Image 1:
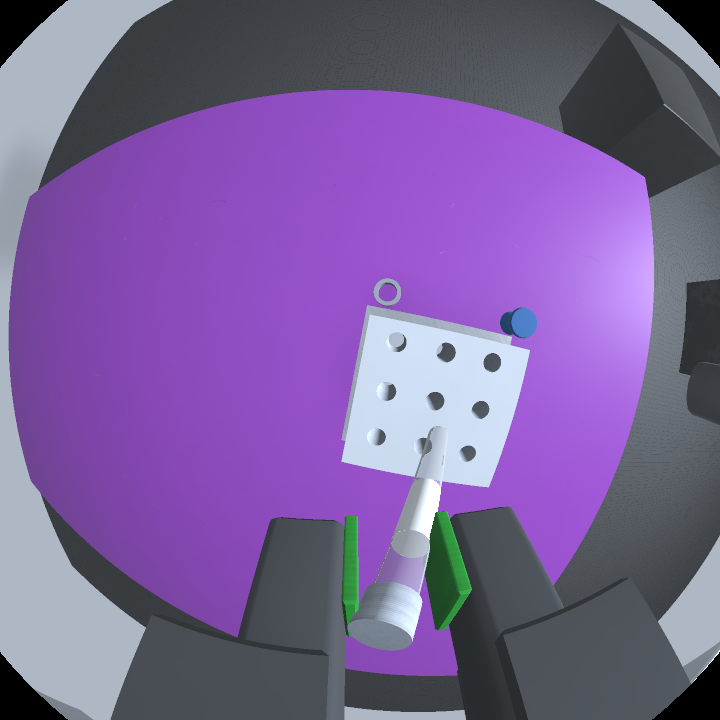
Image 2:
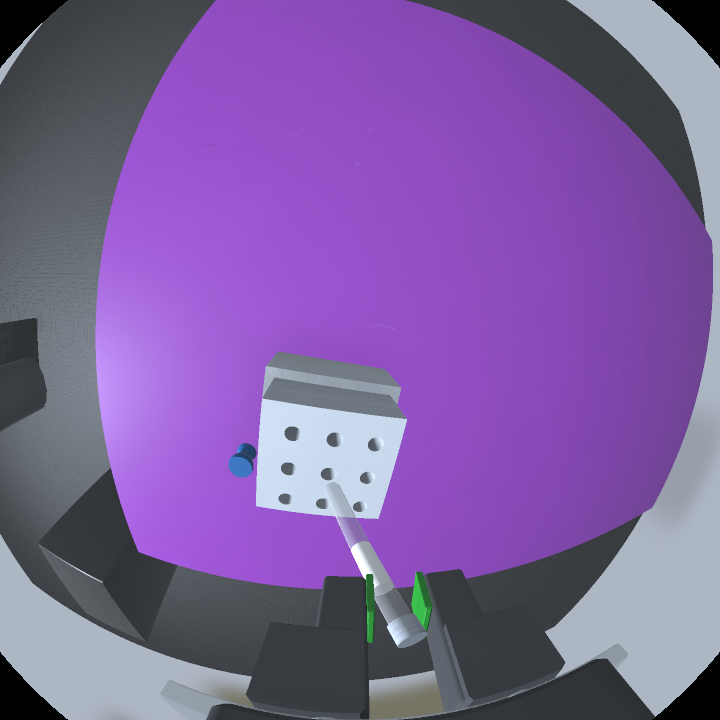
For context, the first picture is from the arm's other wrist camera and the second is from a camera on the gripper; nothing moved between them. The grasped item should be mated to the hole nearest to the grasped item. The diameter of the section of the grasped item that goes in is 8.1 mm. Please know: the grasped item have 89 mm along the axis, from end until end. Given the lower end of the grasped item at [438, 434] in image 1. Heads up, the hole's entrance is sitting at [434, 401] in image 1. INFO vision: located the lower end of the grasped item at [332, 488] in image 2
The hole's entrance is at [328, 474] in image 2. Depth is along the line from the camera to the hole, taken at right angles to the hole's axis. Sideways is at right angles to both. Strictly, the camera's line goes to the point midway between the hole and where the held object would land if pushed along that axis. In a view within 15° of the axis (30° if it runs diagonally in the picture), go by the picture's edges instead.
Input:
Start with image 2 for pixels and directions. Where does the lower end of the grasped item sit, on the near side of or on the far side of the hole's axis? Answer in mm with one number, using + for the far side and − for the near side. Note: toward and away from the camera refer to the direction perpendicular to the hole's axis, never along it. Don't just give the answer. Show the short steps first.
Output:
Image 2: tip at [332, 488], hole at [328, 474]
Image 1: tip at [438, 434], hole at [434, 401]
Let g be the gap along the axis, d the offset away from image 2's camera, and s the offset to the right in image 2
s ≈ 1.4 mm
In image 2 it looks 7.4 mm out along the axis: 0.57 g + 0.82 d - 0.01 s = 7.4
In image 1 it looks 12.8 mm out along the axis: 0.28 g - 0.84 d - 0.47 s = 12.8
Solving: g = 24.4 mm, d = -7.9 mm
Final answer: -7.9

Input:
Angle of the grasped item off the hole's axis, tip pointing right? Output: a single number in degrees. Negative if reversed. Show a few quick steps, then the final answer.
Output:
Tip at [332, 488]
50 mm back along its center line: [366, 558]
If it were straight, that would be at [339, 563]
The difference has a component of 28.1 px right
At about 2.67 px/mm, that's 28.1 / 2.67 = 10.5 mm
Its tail end leans asin(10.5 / 50) = 12° that way, so its tip points left
Final answer: -12

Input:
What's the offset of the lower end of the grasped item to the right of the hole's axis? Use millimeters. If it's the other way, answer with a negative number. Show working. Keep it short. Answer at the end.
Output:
Tip at [332, 488], hole at [328, 474]
Gap along the axis ≈ 24.5 mm
Pushed straight in, it lands at [330, 463]
Its miss has a component of 2.3 px right
Scale that way ≈ 1.69 px/mm
Offset = 2.3 / 1.69 = 1.4 mm
Final answer: 1.4
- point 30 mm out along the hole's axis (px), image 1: [445, 420]
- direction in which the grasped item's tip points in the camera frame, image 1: [0.33, -0.11, 0.94]
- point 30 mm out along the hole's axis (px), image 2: [330, 506]
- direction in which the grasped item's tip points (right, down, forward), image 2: [-0.34, -0.19, 0.92]
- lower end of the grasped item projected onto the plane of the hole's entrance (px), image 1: [431, 416]
